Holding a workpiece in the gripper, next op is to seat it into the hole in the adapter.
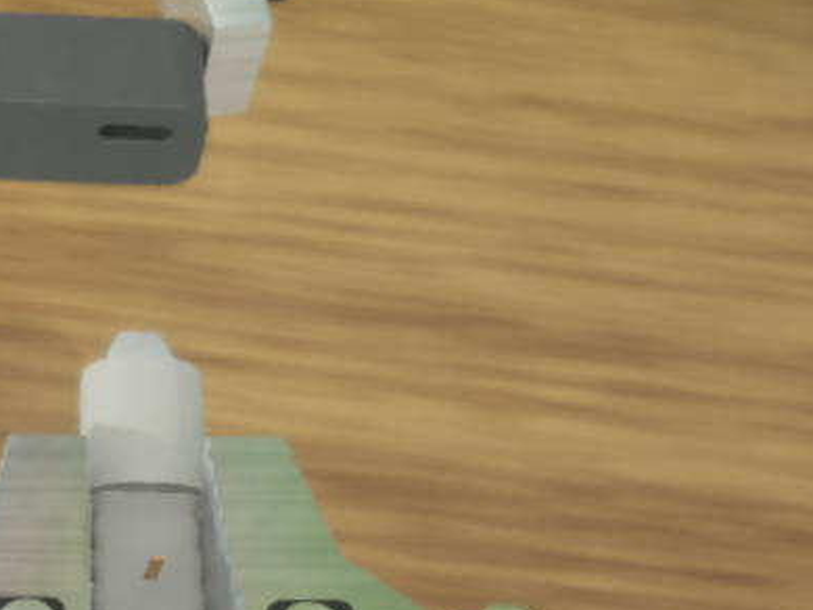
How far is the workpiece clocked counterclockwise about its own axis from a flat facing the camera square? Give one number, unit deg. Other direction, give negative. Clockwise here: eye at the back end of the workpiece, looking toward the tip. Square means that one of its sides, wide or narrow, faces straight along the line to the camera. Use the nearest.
-7
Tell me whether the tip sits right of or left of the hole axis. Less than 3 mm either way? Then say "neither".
neither
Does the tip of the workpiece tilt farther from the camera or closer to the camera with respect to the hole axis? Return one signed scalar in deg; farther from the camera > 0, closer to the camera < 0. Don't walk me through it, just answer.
0
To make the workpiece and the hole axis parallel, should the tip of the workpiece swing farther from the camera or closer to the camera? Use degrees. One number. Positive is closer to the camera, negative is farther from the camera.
0
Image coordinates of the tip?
[138, 335]
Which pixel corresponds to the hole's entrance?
[136, 135]
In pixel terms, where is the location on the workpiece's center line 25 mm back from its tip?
[146, 566]
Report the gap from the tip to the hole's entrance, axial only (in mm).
28.9 mm
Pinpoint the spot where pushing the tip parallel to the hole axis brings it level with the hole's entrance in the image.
[132, 136]
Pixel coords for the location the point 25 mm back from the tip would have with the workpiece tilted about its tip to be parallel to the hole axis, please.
[146, 566]
